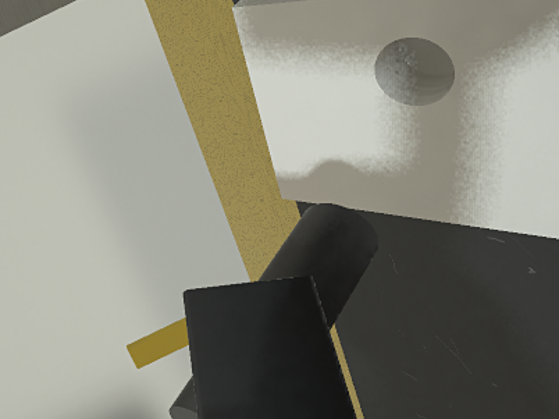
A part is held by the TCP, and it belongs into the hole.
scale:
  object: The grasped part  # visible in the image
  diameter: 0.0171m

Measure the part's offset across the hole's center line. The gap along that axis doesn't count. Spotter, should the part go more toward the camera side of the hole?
Yes
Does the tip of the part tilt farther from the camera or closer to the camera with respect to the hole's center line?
closer
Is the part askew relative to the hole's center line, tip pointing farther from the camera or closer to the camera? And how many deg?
closer, 3°
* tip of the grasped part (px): [339, 232]
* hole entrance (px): [413, 72]
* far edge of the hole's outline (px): [394, 100]
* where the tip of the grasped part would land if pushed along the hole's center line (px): [402, 138]
